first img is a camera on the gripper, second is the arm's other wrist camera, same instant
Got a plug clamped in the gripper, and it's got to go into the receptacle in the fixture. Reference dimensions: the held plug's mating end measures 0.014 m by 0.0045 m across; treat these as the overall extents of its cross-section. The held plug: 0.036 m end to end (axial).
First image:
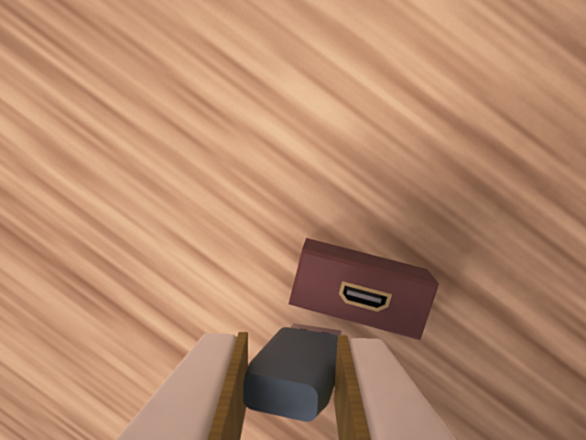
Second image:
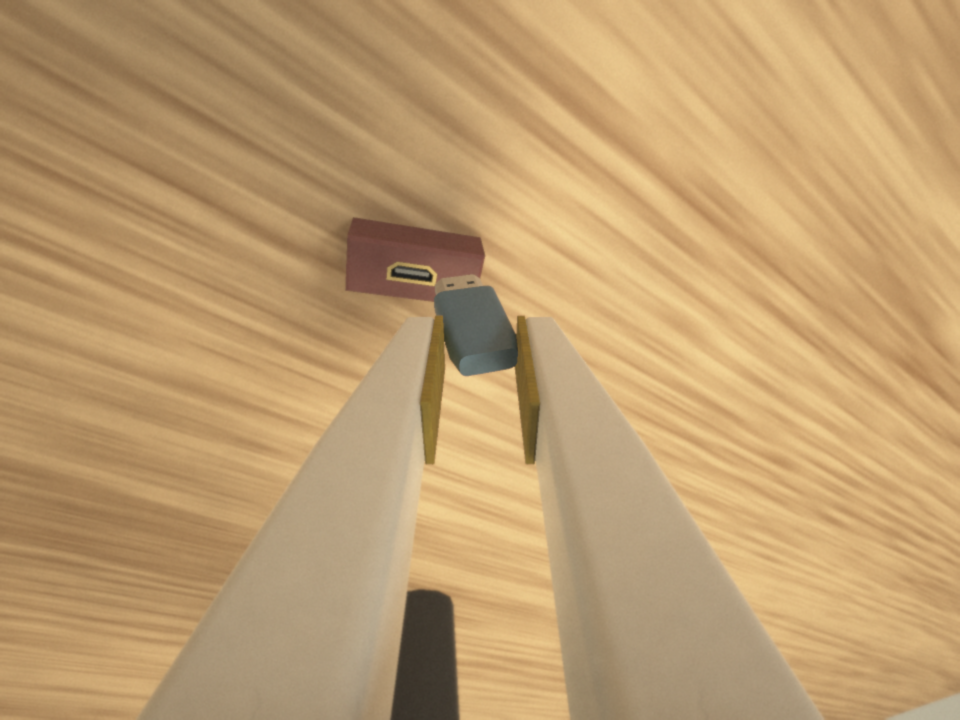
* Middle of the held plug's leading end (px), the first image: (316,334)
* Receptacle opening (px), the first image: (364,297)
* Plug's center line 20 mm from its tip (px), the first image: (299,363)
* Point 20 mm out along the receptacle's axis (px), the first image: (369,325)
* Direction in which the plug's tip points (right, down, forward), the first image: [0.27, -0.04, 0.96]
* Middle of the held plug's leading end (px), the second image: (457,282)
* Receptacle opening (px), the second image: (412,273)
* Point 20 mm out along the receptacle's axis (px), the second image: (411,303)
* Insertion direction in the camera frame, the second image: [-0.10, -0.60, 0.79]
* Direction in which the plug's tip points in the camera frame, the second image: [-0.26, -0.68, 0.69]
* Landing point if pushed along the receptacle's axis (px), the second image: (454,257)
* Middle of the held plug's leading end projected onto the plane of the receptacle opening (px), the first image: (319,309)
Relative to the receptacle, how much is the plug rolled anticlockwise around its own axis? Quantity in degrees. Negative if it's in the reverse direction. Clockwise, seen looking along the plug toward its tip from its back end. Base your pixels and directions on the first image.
11
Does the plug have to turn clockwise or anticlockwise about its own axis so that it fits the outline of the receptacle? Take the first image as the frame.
Clockwise
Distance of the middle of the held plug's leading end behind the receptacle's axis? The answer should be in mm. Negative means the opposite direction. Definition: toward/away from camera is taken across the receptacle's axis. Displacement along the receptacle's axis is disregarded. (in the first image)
4.0
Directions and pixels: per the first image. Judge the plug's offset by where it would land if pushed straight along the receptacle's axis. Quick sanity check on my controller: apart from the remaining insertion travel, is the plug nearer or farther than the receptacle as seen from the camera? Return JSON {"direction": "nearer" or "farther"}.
{"direction": "farther"}
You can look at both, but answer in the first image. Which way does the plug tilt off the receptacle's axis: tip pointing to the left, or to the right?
Right
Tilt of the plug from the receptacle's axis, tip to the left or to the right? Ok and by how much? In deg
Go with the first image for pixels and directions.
8° right
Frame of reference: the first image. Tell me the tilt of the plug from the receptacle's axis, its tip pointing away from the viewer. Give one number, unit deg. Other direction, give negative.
8
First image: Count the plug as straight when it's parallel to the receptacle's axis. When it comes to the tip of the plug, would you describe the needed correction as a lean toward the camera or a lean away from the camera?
Toward
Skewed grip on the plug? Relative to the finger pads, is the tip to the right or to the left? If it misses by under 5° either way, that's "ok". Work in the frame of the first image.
Right
